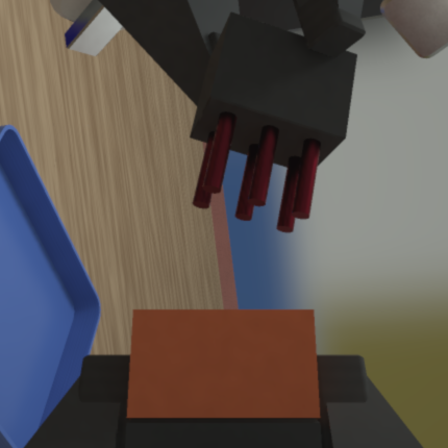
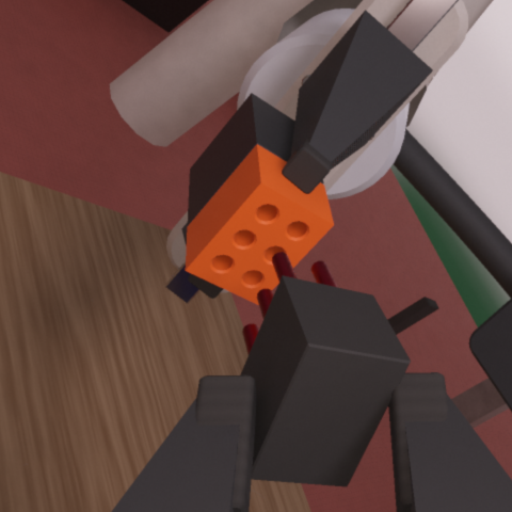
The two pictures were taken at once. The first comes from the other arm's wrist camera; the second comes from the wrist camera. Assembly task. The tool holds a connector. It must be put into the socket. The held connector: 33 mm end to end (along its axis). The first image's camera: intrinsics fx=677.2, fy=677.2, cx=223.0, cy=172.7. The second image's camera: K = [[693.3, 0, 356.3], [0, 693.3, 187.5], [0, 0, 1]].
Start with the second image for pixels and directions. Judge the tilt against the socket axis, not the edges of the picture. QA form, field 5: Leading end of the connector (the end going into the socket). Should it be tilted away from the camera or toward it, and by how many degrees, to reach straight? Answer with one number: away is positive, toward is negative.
-8.7°

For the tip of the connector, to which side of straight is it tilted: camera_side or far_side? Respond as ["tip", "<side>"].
["tip", "far_side"]

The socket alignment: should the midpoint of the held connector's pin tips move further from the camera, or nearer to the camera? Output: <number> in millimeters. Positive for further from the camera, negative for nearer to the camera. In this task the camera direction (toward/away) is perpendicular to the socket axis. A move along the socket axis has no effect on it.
+2.7

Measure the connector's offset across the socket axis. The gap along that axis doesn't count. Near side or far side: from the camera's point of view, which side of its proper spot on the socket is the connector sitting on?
Near side

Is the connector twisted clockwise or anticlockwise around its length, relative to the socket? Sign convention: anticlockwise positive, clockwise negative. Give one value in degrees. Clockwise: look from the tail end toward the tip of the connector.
+15.0

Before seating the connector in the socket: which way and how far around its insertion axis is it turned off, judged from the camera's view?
counterclockwise 15.0°

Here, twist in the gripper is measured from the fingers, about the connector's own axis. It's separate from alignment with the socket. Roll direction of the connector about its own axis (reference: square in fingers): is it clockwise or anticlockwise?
Clockwise

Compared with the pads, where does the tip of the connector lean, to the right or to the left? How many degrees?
Left, 14.4°

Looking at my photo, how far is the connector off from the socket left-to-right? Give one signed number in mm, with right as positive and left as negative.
+3.9 mm

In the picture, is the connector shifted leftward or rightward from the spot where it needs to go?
It's shifted rightward.

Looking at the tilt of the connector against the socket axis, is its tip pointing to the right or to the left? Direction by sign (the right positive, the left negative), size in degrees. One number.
-7.3

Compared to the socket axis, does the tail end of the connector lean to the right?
Yes
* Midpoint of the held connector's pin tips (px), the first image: (249,210)
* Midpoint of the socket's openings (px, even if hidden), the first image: (223,324)
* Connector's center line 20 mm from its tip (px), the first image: (268,113)
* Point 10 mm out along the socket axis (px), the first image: (223,265)
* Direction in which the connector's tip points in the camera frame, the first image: [-0.20, 0.88, -0.42]
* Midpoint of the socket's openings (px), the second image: (259,247)
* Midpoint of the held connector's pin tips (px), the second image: (284,299)
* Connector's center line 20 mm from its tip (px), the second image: (309,365)
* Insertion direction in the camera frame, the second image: [-0.17, -0.56, 0.81]
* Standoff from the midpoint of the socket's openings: 19.6 mm
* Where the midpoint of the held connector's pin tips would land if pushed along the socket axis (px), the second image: (276,235)
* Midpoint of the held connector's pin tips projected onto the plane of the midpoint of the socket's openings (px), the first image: (251,322)

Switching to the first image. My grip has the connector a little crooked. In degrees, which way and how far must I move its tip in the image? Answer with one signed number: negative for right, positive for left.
-11.3°
